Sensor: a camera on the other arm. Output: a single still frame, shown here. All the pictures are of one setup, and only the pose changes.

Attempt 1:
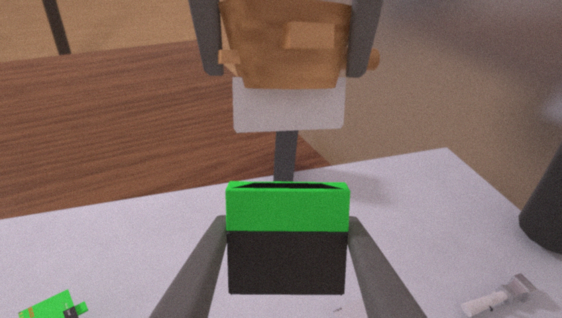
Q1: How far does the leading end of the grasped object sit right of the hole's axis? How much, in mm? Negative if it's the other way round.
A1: 0
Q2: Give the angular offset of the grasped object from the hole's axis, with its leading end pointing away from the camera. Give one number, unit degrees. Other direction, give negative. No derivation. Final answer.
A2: 0
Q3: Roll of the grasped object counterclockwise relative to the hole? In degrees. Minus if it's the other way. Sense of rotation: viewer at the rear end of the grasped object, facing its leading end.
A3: 17
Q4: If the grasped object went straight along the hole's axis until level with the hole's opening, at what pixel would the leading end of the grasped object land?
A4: (287, 185)
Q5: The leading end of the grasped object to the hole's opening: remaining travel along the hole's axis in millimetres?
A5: 19 mm

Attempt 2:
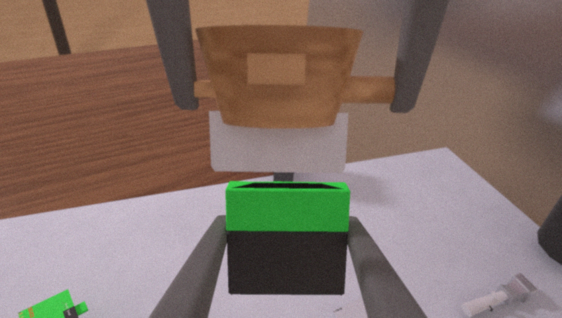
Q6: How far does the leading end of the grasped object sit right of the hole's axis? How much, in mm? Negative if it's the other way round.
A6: -3
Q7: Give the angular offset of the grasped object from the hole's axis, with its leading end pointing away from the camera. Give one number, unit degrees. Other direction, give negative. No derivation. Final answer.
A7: 0
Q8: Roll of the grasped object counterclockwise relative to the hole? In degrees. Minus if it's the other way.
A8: -1
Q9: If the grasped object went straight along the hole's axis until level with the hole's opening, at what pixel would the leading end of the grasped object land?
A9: (278, 205)
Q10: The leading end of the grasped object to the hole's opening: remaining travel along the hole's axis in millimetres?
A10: 10 mm

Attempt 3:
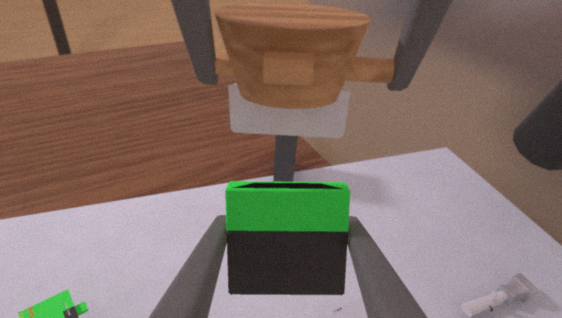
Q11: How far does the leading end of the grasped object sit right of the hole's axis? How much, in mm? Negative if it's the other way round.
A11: 0
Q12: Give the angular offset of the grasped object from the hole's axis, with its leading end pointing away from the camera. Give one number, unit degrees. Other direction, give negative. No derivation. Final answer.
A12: 20
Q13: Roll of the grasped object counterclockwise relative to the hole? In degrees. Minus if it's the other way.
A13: -3
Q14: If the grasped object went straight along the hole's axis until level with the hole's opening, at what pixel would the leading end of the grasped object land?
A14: (286, 183)
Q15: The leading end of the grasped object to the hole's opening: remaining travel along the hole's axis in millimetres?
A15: 18 mm

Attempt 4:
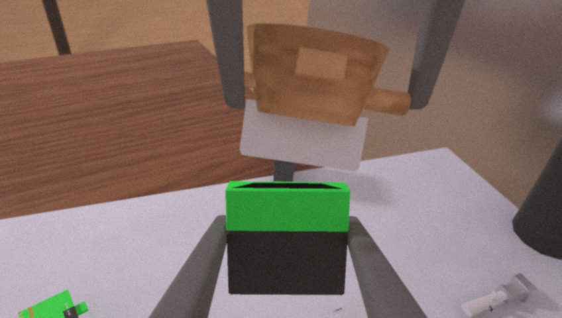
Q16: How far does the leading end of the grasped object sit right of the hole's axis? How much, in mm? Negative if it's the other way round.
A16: 3
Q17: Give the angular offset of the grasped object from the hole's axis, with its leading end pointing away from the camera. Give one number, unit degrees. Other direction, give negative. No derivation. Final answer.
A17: -7
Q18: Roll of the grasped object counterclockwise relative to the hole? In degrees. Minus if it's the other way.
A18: 1
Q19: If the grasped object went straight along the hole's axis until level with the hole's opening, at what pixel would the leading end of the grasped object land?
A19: (298, 193)
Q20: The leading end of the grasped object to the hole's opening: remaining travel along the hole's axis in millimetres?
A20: 10 mm
